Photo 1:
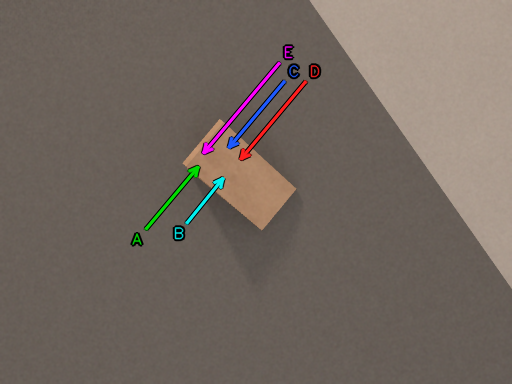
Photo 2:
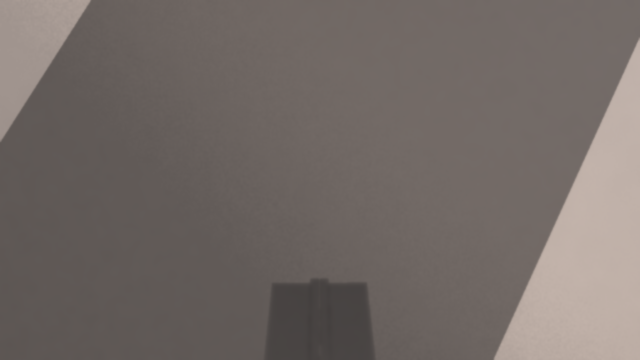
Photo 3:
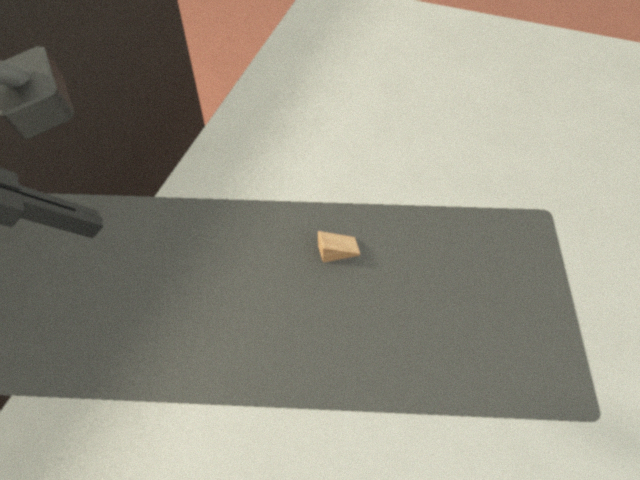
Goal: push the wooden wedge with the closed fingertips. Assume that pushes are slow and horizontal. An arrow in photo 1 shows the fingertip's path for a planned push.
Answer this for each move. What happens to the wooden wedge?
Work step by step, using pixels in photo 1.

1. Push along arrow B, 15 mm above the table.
Center of mass: [231, 169]
Path: [187, 222] to [222, 178]
The line of the push goes through the center of mass.
That leaves almost no lever to turn it.
Answer: It slides along with almost no turn.
